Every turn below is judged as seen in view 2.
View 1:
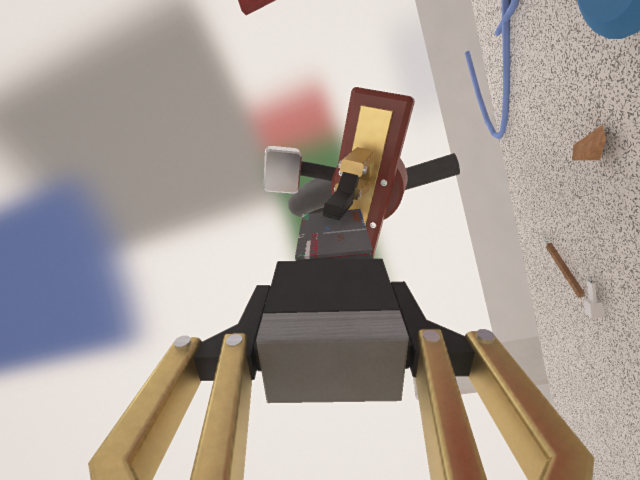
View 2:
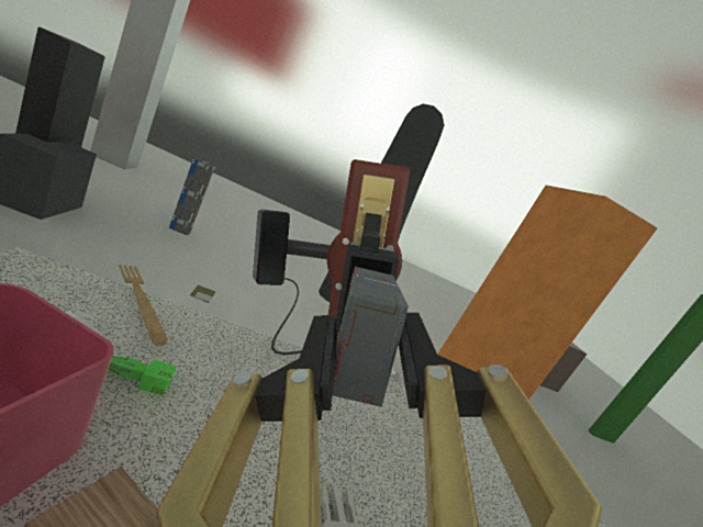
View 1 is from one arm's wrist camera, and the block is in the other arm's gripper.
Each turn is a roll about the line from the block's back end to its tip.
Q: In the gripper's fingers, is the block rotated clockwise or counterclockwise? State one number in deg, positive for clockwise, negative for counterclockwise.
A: +16
